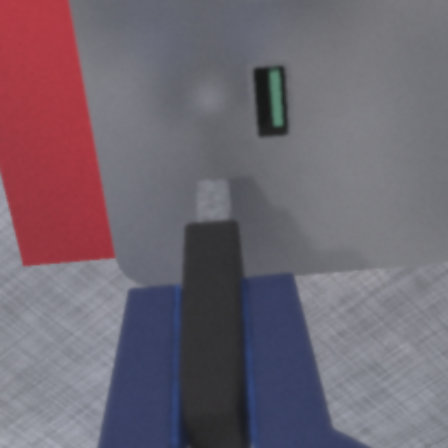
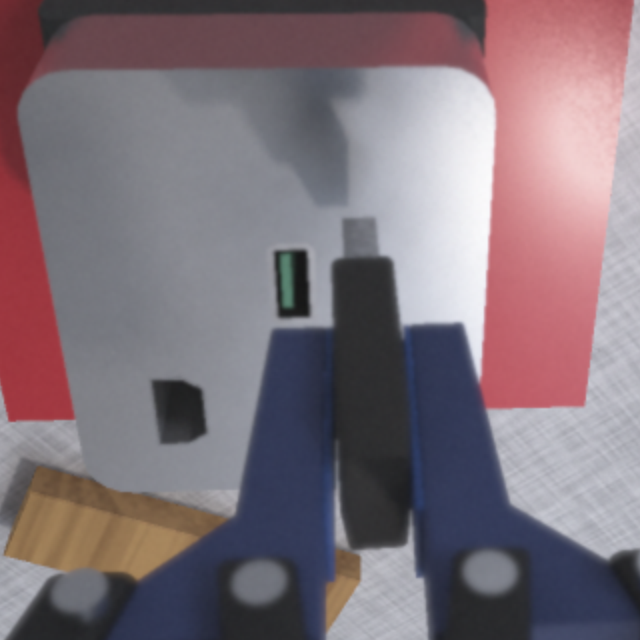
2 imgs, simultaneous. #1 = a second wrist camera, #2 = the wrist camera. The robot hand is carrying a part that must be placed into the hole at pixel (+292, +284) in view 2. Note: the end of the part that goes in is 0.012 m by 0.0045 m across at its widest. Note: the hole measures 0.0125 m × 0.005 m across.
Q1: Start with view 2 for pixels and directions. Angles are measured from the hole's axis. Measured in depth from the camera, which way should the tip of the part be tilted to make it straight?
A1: Toward the camera
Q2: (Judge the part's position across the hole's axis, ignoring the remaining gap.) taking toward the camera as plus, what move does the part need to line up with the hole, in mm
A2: -12.8 mm
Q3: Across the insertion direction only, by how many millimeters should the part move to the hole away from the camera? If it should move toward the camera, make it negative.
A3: +12.8 mm
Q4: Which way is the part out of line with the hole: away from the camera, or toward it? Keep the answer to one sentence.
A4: It is out of line toward the camera.
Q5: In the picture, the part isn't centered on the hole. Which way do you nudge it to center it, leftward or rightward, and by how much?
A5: Leftward, 9.3 mm
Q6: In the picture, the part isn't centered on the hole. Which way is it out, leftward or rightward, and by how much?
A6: Rightward, 9.3 mm
